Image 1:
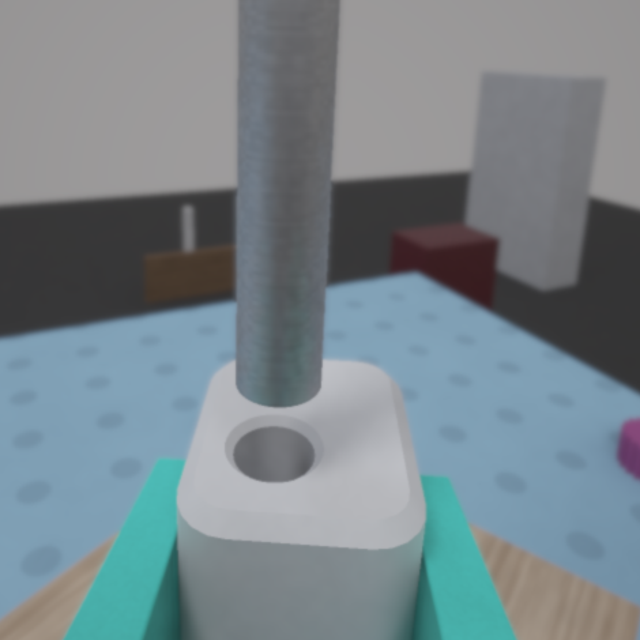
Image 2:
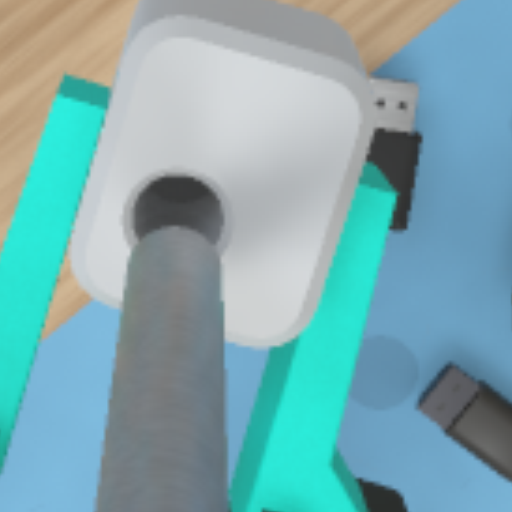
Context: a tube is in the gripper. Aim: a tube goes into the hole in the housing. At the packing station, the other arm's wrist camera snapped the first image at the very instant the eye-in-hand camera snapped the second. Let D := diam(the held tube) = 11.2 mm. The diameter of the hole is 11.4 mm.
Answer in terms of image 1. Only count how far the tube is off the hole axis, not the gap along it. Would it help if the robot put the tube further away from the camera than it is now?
Yes
